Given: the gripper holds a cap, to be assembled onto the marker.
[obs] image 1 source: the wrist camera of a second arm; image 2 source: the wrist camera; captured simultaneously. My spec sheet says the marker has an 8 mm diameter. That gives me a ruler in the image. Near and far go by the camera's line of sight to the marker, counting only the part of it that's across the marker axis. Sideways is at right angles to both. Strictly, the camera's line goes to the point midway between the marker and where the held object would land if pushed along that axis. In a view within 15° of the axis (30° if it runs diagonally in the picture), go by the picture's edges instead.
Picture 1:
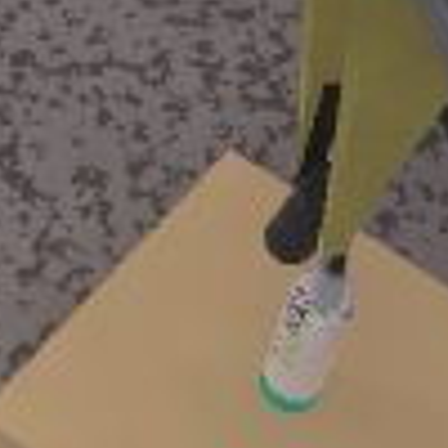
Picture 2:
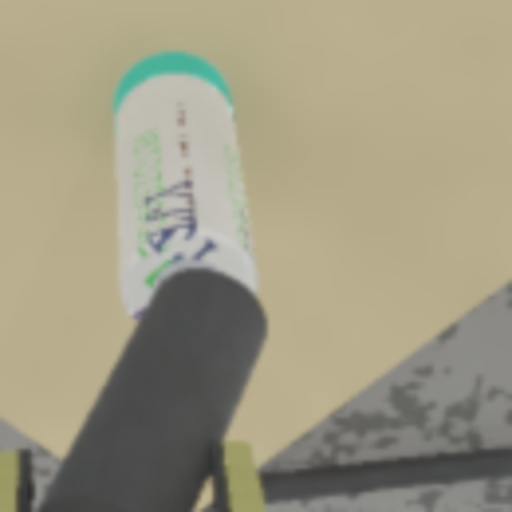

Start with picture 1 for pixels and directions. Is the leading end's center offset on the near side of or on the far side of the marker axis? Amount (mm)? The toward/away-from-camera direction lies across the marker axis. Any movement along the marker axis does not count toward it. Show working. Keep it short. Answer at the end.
Picture 1: leading end at x=290, y=239, marker at x=342, y=249
Picture 2: leading end at x=209, y=317, marker at x=200, y=394
Let g be the gap along the axis, d the offset away from picture 1's camera, and s the offset to the right in picture 1
s ≈ -11.1 mm
In picture 1 it looks -2.1 mm out along the axis: 0.63 g + 0.78 d + 0.03 s = -2.1
In picture 2 it looks 1.6 mm across the axis (right is positive): 0.83 d - 0.56 s = 1.6
Solving: g = 4.1 mm, d = -5.6 mm
Answer: near side, 5.6 mm
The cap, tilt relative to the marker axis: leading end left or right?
left
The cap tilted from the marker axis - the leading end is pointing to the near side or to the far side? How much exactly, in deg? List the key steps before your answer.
Leading end at x=290, y=239
20 mm back along its center line: x=315, y=209
If it were straight, that would be at x=308, y=178
The difference has a component of 22.9 px to the near side
At about 3.92 px/mm, that's 22.9 / 3.92 = 5.8 mm
Its rear end leans asin(5.8 / 20) = 17° that way, so its leading end points to the far side
Answer: far side, 17 deg
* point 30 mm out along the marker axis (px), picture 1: x=376, y=158
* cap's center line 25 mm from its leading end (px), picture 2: x=124, y=496
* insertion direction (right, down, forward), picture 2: [-0.08, -0.65, 0.75]
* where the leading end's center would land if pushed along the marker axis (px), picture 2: x=206, y=291
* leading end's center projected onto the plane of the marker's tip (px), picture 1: x=286, y=250
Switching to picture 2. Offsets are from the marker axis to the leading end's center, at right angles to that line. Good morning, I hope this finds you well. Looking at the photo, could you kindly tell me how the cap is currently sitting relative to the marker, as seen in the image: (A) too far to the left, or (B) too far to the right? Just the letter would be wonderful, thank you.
B
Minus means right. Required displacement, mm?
1.7 mm
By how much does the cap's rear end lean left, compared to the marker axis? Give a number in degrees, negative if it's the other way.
19
